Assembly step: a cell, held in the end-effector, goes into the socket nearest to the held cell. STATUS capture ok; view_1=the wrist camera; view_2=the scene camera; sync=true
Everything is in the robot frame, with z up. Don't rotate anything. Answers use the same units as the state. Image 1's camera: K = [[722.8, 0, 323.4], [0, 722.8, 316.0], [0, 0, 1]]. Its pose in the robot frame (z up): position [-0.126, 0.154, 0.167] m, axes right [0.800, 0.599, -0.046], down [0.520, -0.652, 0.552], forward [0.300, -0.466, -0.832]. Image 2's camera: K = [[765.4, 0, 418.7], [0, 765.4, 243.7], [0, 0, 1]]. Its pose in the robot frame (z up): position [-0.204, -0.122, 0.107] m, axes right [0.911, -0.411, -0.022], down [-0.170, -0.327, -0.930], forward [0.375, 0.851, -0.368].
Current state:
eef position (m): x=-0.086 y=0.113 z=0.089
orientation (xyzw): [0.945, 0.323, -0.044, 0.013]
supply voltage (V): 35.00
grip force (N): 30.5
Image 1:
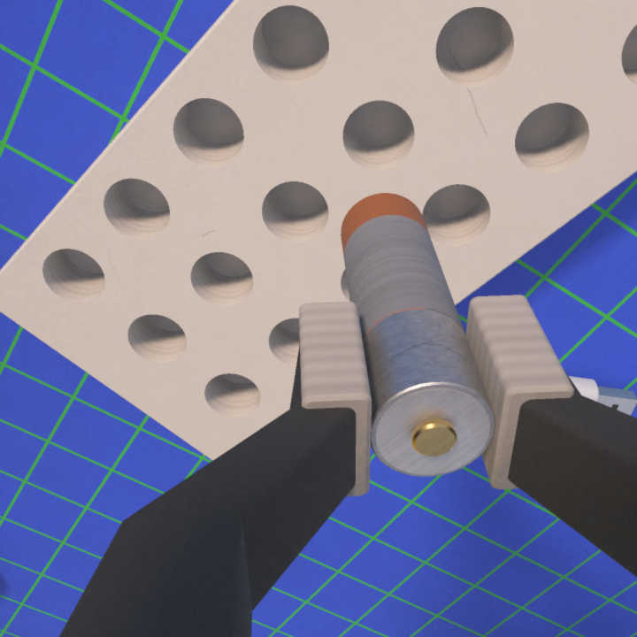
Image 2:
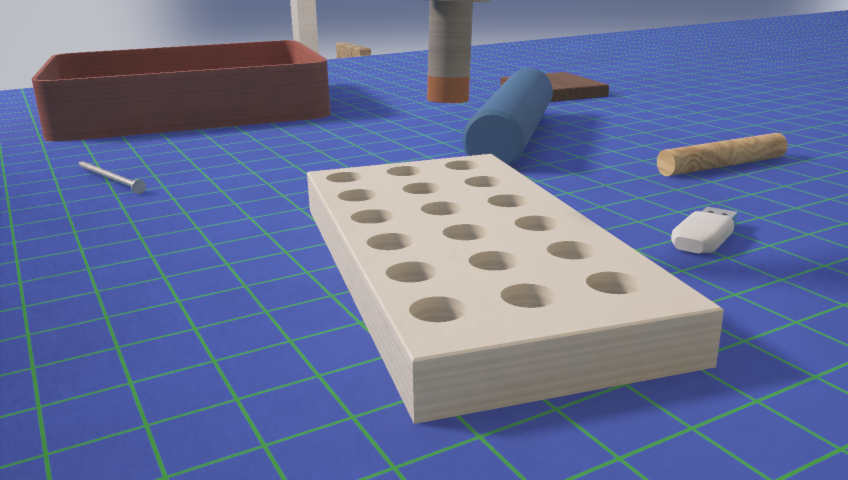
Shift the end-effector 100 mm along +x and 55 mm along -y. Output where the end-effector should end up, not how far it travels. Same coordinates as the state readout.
x=0.014 y=0.058 z=0.089
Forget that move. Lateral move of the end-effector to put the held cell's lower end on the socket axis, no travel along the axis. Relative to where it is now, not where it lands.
x=-0.002 y=0.002 z=0.000
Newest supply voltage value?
35.00 V
